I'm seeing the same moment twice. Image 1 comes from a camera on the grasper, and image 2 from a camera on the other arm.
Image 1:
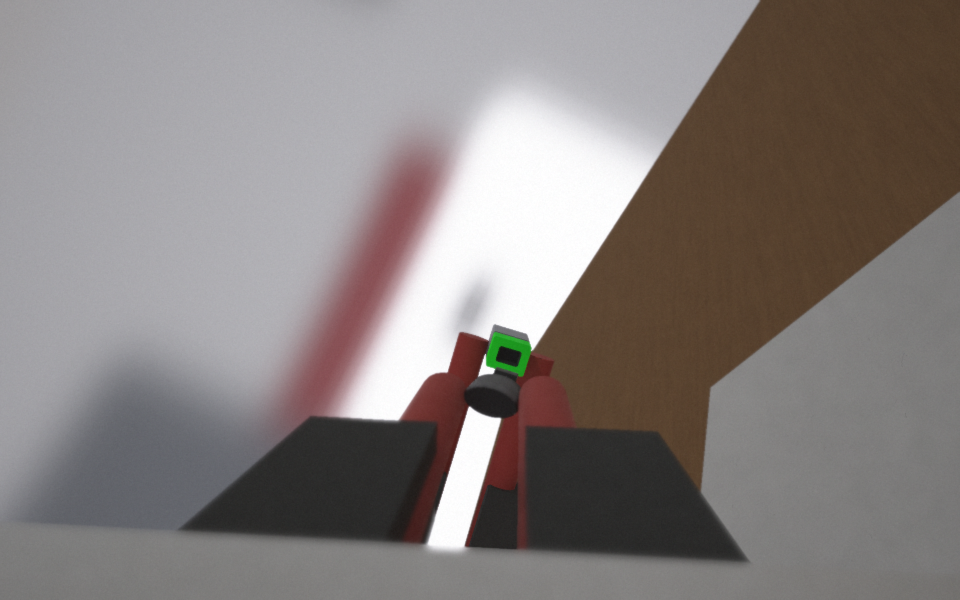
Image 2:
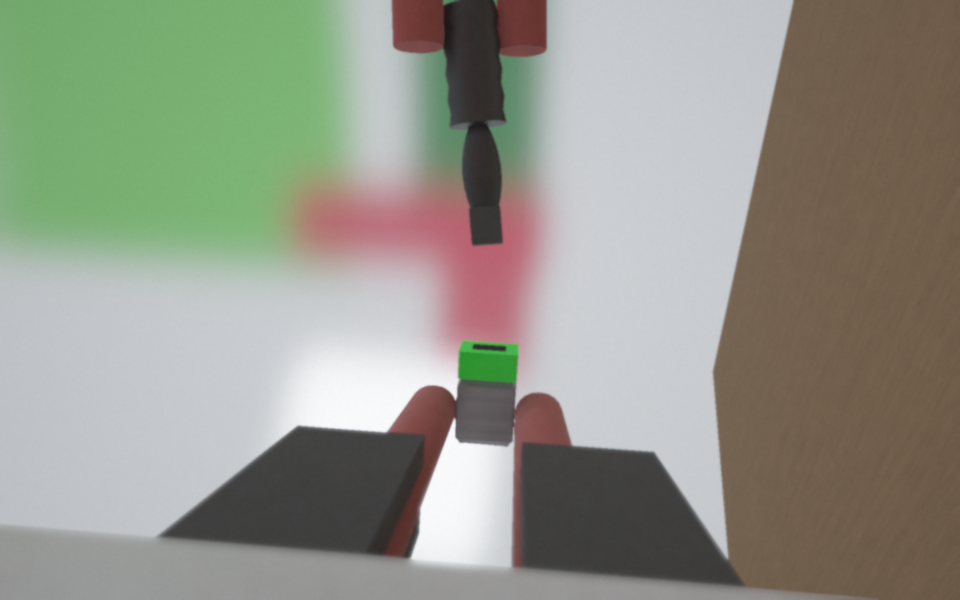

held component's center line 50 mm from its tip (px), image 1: [492, 398]
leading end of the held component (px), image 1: [505, 377]
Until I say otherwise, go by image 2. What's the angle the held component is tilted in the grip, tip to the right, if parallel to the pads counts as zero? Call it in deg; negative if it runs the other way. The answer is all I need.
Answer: 3
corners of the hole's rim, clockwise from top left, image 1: [499, 345], [522, 352], [517, 367], [495, 360]
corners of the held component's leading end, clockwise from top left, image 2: [471, 245], [502, 242], [503, 243], [472, 246]
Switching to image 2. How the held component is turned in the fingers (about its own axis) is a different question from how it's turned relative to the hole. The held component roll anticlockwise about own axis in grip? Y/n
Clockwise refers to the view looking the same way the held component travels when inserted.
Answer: no
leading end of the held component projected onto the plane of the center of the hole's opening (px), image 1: [503, 357]
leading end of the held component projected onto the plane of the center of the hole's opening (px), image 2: [481, 348]
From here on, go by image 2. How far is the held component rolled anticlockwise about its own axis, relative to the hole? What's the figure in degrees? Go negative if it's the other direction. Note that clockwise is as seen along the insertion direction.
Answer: 0
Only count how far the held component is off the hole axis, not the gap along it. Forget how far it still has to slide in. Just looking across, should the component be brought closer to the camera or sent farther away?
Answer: farther away
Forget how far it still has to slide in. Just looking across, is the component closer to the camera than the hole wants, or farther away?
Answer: closer
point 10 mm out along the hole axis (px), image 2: [491, 308]
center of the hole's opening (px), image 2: [489, 347]
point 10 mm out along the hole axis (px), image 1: [509, 363]
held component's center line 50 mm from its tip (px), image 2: [470, 37]
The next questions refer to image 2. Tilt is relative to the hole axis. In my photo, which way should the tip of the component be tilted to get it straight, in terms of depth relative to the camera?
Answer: Away from the camera
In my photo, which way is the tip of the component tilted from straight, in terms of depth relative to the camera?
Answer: Toward the camera
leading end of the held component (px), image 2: [487, 244]
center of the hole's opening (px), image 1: [508, 356]
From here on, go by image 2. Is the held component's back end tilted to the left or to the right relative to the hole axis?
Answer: left
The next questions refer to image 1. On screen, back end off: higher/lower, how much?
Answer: Higher, 10°
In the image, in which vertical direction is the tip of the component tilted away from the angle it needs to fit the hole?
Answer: Down
